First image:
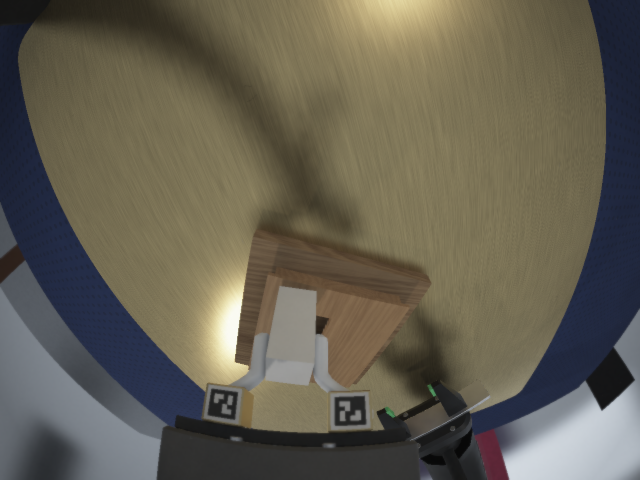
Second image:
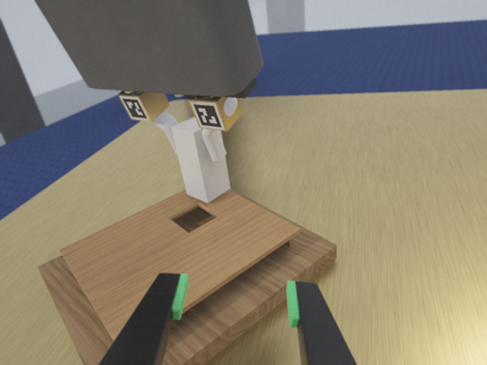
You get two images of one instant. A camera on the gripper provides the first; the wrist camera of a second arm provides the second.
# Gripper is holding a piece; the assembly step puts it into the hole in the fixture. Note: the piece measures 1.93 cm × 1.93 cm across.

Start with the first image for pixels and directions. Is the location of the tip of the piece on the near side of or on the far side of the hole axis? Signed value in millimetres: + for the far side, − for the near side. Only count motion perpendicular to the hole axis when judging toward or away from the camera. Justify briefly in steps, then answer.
The first image: leading end at [296, 302], hole at [309, 326]
The second image: leading end at [208, 191], hole at [193, 216]
Let g be the gap along the axis, d the offset away from the first image's camera, and s the offset to the right in the first image
s ≈ -8.5 mm
In the first image it looks -12.9 mm out along the axis: 0.75 g + 0.66 d + 0.02 s = -12.9
In the second image it looks 13.2 mm out along the axis: 0.83 g - 0.33 d - 0.44 s = 13.2
Solving: g = 2.6 mm, d = -22.2 mm
Answer: -22.2
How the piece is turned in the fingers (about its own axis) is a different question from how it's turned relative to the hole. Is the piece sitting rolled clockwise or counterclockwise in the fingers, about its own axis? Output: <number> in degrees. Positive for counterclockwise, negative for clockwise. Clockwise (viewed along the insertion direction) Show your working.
Across its leading end, its midline runs from [278, 299] to [313, 304]
Square in the fingers, that would run from [278, 301] to [313, 302]
So it's rolled about 10° clockwise
Answer: -10
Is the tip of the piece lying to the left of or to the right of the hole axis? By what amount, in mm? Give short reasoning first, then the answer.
Leading end at [296, 302], hole at [309, 326]
Gap along the axis ≈ 2.5 mm
Pushed straight in, it lands at [296, 298]
Its miss has a component of 14.8 px left
Scale that way ≈ 1.74 px/mm
Offset = 14.8 / 1.74 = 8.5 mm
Answer: 8.5 mm left
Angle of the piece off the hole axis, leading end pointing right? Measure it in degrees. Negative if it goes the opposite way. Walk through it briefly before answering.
Leading end at [296, 302]
30 mm back along its center line: [291, 346]
If it were straight, that would be at [291, 346]
The difference has a component of 0.2 px left
At about 2.2 px/mm, that's 0.2 / 2.2 = 0.1 mm
Its tail end leans asin(0.1 / 30) = 0° that way
Answer: 0
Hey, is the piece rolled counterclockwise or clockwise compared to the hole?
Counterclockwise
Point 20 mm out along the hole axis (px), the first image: [307, 353]
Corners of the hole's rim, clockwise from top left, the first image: [297, 312], [329, 319], [319, 339], [289, 333]
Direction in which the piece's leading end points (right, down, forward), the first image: [0.00, -0.52, 0.85]
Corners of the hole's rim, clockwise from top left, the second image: [170, 217], [198, 203], [217, 215], [188, 231]
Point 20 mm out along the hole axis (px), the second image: [186, 186]
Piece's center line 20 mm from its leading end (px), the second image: [202, 162]
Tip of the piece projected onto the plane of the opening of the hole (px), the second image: [209, 194]
